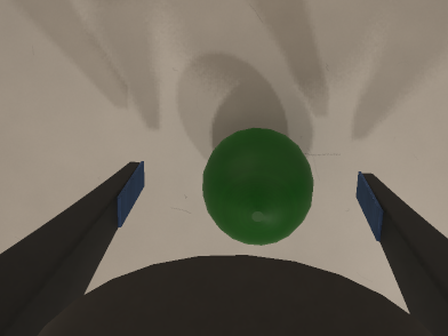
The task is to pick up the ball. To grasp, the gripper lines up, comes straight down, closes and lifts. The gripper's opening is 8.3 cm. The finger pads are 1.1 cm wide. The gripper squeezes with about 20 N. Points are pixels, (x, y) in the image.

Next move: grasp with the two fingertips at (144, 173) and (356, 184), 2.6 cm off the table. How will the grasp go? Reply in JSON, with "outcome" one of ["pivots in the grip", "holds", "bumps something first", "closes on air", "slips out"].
{"outcome": "holds"}
